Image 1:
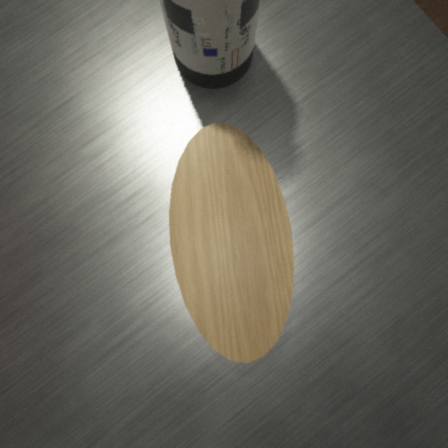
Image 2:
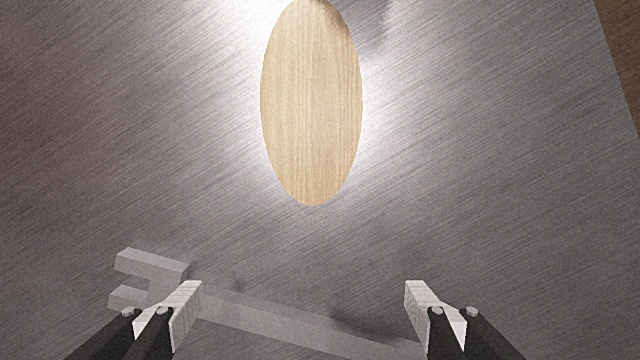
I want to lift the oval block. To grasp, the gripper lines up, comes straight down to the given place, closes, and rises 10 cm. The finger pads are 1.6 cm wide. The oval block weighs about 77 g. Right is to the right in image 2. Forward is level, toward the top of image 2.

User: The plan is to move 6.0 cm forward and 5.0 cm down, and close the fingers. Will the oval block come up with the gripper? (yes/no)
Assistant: yes

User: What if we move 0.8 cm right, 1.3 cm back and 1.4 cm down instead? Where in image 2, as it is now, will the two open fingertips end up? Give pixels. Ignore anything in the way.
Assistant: (228, 297) and (409, 297)

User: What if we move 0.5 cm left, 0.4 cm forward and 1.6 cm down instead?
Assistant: (205, 270) and (387, 269)
